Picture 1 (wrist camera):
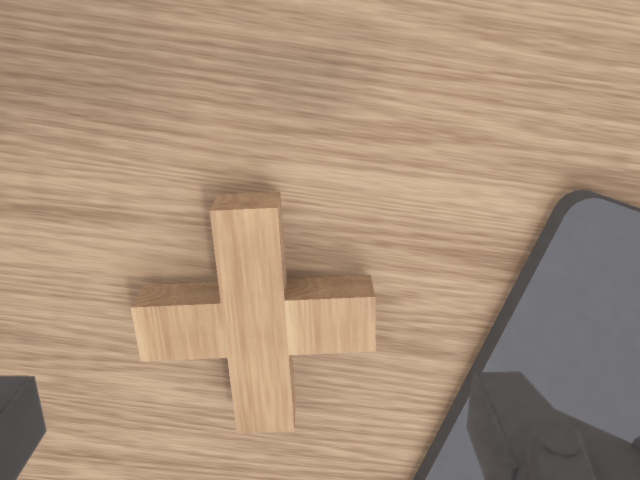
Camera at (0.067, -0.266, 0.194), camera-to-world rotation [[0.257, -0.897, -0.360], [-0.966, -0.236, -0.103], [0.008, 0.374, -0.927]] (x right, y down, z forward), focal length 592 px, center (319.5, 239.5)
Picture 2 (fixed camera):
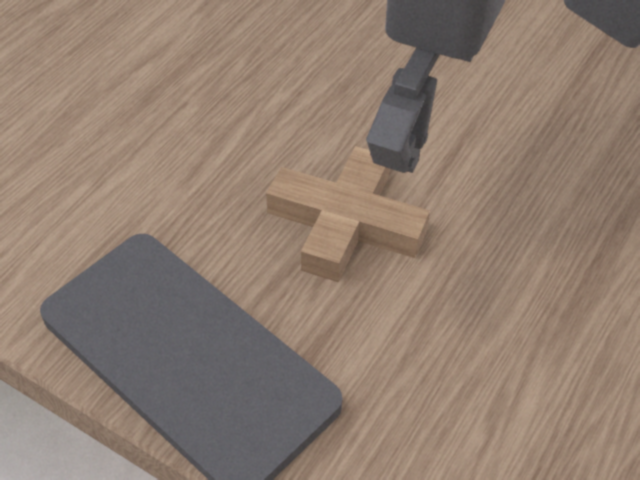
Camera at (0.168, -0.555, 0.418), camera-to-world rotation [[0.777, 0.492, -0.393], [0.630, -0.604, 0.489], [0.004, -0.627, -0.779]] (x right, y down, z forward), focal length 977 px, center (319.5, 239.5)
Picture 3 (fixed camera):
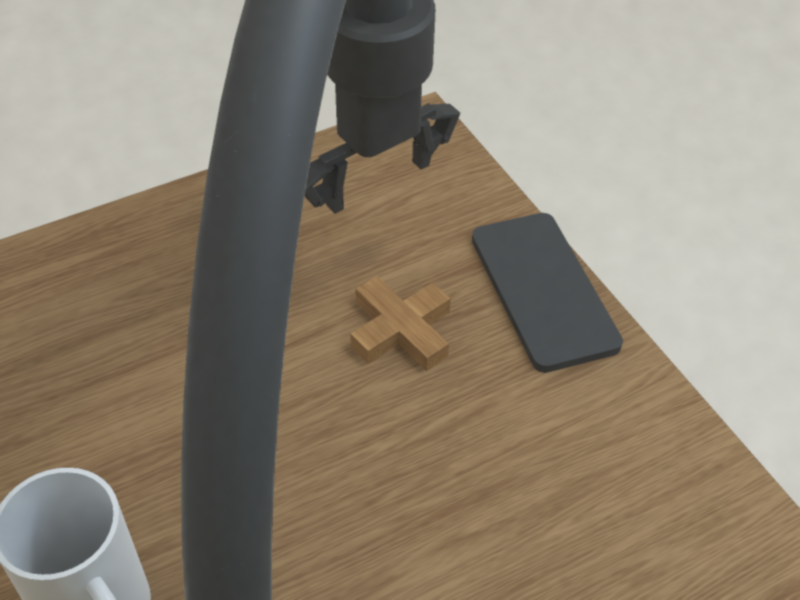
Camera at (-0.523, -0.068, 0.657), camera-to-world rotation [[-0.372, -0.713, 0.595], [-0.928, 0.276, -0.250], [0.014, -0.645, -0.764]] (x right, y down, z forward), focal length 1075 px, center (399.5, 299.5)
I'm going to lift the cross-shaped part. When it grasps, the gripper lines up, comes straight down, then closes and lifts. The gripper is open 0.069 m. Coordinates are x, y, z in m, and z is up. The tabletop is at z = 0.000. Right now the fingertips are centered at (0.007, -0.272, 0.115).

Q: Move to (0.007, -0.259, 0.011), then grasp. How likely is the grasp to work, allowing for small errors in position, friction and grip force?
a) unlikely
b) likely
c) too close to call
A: c

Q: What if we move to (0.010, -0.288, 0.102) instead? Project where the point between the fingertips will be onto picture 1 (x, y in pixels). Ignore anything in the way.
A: (351, 361)

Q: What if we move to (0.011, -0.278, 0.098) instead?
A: (302, 335)

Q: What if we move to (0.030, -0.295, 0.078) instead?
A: (408, 226)
